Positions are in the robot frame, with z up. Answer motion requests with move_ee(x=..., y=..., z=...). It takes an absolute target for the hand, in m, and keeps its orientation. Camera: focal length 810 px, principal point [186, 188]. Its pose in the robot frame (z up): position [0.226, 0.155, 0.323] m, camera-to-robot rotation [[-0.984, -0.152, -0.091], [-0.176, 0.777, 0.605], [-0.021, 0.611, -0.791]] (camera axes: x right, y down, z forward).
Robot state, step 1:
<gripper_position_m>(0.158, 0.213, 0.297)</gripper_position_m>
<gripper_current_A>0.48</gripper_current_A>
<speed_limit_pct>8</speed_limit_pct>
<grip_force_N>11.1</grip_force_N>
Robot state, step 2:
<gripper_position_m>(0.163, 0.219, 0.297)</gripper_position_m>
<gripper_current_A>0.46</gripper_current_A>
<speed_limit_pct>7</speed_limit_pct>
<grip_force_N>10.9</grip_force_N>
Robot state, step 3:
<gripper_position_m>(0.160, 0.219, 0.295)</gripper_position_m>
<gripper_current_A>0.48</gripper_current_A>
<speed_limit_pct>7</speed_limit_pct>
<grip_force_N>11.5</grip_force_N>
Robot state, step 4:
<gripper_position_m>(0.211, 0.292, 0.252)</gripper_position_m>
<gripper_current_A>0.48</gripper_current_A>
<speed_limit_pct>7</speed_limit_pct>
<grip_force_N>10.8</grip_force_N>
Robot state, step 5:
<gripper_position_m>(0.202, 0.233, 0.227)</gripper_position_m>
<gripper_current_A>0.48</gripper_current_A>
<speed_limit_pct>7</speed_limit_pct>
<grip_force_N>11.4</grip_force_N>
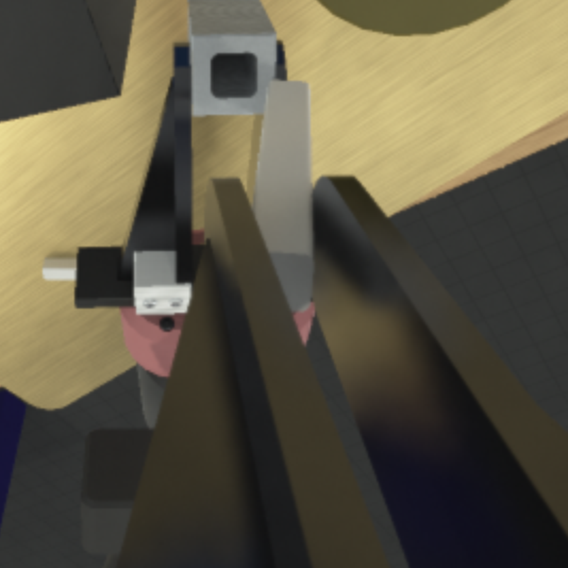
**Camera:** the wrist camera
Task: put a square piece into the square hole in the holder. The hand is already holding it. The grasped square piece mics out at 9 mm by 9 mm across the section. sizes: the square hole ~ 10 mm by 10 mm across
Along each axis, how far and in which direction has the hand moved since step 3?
(0.042, 0.014, -0.068)
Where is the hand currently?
(0.202, 0.233, 0.227)
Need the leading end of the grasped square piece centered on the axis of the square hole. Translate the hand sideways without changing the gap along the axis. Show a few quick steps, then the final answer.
Now at (0.202, 0.233, 0.227)
Move by (0.012, -0.003, -0.001)
x: 0.202 + 0.012 = 0.214
y: 0.233 - 0.003 = 0.230
z: 0.227 - 0.001 = 0.226
Answer: move_ee(x=0.214, y=0.230, z=0.226)
